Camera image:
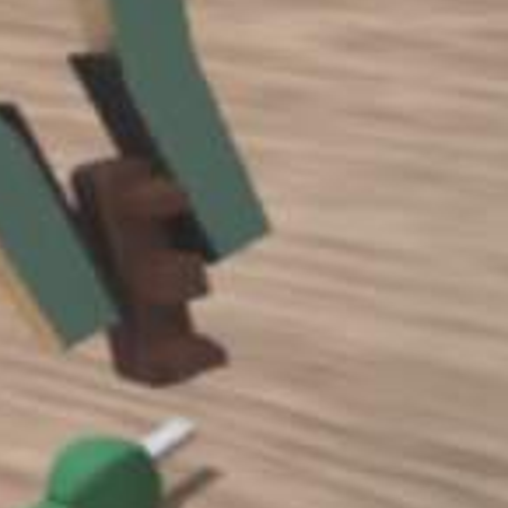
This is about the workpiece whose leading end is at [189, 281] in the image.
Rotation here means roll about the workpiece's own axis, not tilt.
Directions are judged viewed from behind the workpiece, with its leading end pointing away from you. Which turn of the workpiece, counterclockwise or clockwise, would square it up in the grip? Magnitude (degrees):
15 degrees clockwise

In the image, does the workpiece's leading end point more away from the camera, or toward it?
toward
